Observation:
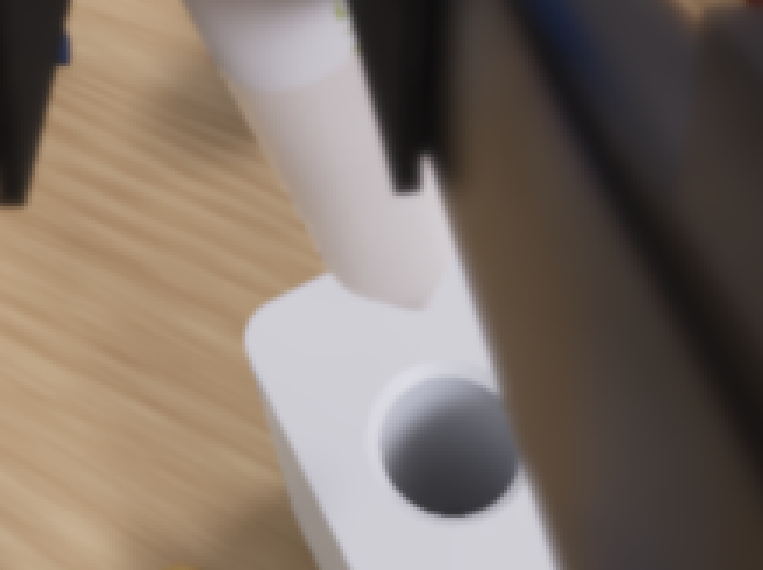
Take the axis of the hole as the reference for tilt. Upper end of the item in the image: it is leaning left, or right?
left
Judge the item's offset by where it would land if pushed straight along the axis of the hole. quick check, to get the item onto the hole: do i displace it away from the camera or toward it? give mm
toward the camera, 4 mm
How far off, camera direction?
4 mm too far from the camera.
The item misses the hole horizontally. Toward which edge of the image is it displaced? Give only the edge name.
left
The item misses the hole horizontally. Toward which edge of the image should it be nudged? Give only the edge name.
right
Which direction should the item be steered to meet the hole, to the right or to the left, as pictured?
It should be steered to the right.
